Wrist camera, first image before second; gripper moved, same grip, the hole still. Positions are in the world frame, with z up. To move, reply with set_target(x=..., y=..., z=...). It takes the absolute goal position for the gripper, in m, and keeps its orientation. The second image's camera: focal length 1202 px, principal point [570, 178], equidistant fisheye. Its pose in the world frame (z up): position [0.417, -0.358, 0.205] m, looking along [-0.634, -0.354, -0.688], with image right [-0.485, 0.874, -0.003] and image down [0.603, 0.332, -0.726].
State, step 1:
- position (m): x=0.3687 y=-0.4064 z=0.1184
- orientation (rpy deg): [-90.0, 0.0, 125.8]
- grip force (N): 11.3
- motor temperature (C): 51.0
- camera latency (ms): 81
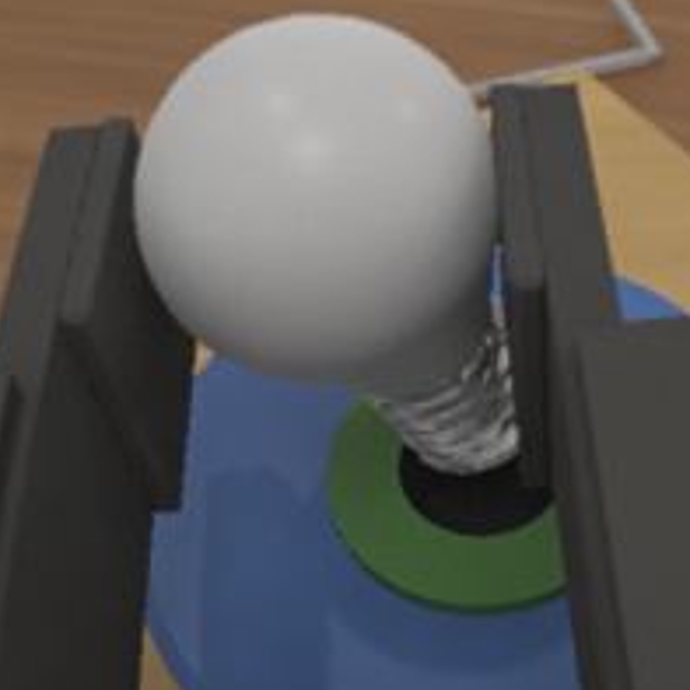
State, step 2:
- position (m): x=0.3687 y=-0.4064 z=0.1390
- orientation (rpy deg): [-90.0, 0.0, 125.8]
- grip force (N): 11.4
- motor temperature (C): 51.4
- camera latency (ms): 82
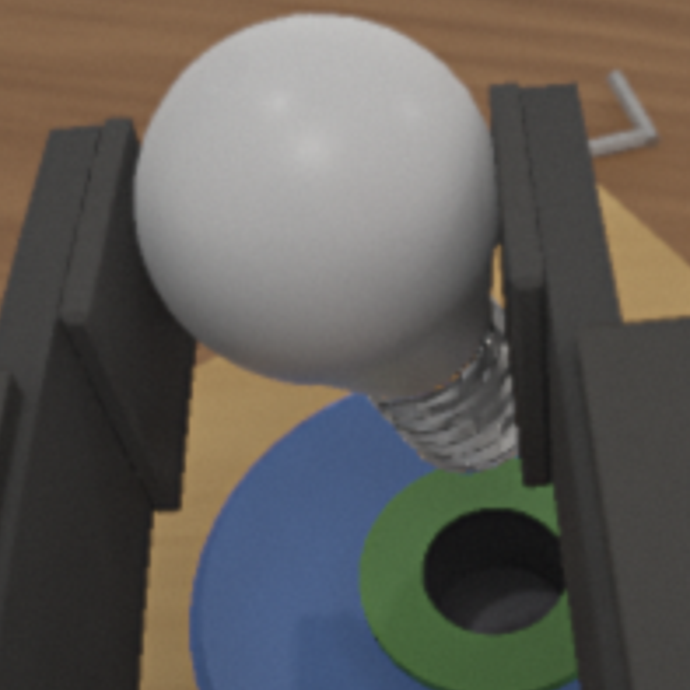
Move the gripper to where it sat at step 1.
set_target(x=0.3687, y=-0.4064, z=0.1184)
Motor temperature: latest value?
51.4 C
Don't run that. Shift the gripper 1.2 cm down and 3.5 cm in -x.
set_target(x=0.3337, y=-0.4064, z=0.1270)
